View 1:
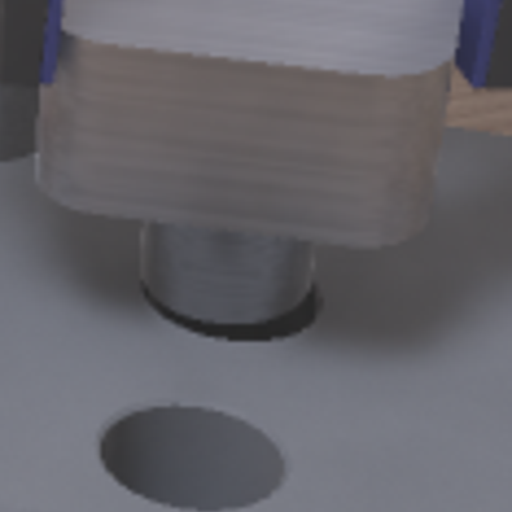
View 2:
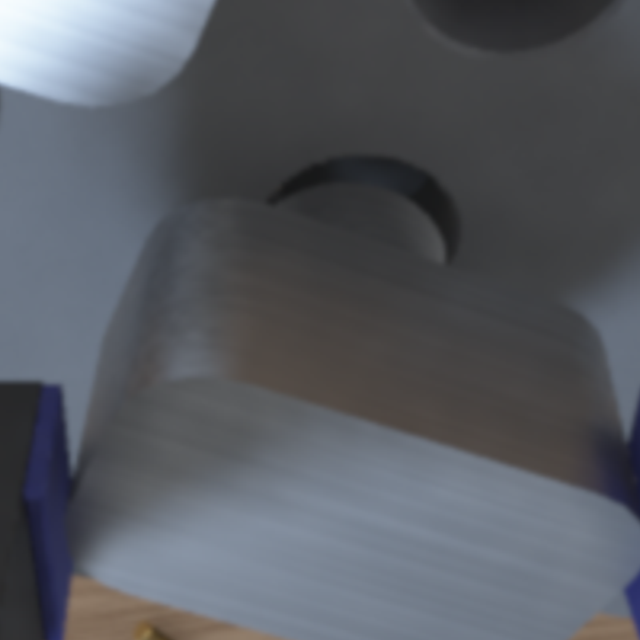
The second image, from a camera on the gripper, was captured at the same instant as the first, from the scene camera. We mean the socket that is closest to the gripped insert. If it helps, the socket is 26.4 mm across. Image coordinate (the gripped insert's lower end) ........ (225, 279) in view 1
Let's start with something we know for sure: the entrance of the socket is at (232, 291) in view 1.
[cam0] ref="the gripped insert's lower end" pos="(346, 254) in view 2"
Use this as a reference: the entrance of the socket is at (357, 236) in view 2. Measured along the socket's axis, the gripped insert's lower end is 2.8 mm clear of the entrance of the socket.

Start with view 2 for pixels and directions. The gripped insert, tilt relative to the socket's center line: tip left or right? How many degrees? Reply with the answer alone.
Right, 3 degrees
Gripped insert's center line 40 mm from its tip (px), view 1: (251, 41)
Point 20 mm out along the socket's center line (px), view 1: (251, 176)
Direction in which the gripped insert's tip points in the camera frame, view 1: [-0.01, 0.76, 0.65]
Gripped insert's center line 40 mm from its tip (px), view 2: (345, 492)
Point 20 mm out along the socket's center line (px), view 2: (367, 340)
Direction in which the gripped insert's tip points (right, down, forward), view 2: [0.10, -0.63, 0.77]
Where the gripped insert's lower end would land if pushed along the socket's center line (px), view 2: (345, 240)
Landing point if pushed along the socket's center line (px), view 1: (222, 295)

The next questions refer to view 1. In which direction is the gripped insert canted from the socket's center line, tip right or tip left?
Right

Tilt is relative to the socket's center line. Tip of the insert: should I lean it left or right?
Left.

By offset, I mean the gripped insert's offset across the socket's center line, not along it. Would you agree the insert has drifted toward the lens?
Yes

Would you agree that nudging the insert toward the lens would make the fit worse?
Yes
